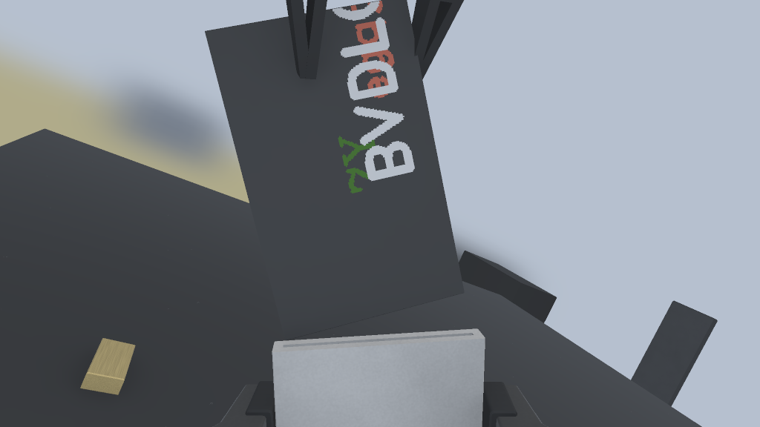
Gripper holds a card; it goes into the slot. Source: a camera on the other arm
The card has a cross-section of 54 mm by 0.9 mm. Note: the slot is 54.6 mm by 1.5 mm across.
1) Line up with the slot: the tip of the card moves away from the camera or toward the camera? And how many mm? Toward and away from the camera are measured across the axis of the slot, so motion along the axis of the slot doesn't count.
toward, 4.2 mm
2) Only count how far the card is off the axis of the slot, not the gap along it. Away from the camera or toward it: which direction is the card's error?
Away from the camera.
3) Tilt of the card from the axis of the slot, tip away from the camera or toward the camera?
toward
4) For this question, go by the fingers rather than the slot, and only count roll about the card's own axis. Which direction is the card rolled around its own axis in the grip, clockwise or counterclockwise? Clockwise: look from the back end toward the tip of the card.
clockwise
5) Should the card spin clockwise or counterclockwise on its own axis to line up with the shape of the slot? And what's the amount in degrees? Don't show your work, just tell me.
clockwise, 2 degrees
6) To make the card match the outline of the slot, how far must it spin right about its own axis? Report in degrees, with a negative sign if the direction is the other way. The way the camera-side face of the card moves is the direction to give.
-2
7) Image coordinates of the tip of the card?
[377, 315]
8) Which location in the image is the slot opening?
[380, 339]
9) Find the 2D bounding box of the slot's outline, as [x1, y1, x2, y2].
[285, 333, 471, 347]
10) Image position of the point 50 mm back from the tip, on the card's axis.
[338, 147]
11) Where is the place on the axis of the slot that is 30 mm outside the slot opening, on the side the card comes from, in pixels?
[379, 237]
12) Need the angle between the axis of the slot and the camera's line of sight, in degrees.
64 degrees
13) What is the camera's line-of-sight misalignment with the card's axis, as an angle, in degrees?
69 degrees
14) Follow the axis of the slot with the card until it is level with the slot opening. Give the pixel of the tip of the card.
[377, 333]
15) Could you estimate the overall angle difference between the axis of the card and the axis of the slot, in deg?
12 degrees
